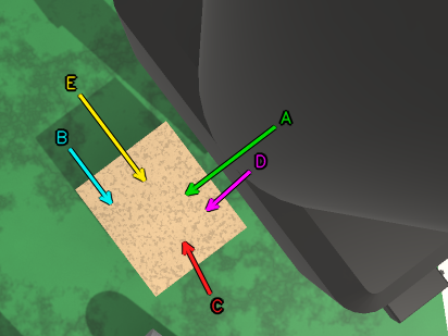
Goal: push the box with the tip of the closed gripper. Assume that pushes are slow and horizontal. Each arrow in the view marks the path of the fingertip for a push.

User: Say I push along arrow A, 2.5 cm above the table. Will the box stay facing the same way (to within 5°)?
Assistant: Yes.
